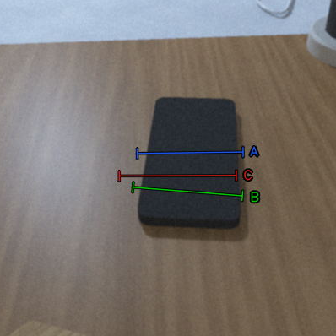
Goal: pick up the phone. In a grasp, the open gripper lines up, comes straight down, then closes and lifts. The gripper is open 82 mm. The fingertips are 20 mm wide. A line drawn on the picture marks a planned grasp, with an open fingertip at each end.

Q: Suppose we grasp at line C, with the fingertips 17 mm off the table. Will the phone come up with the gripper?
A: No
